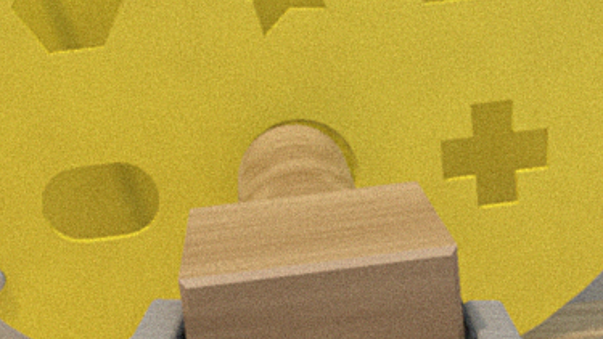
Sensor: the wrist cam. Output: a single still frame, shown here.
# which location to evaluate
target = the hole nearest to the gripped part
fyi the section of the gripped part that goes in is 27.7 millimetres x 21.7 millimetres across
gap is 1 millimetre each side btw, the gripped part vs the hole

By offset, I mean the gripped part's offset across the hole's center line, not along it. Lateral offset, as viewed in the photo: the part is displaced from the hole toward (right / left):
Left

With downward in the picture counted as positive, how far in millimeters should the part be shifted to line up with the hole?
+2 mm

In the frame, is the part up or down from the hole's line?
It's up from the line in the frame.

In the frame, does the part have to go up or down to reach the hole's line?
It has to go down in the frame.
